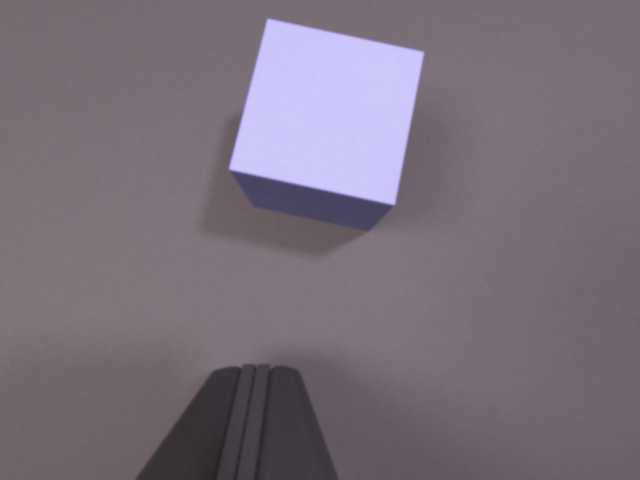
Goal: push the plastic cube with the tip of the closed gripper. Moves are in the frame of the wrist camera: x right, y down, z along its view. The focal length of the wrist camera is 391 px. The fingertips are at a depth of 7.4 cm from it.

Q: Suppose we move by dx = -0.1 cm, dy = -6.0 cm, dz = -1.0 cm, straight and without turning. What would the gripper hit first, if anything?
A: The plastic cube

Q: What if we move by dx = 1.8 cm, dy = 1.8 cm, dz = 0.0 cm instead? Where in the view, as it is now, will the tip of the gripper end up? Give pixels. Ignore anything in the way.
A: (353, 477)

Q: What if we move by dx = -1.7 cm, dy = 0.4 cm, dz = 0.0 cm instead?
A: (170, 401)
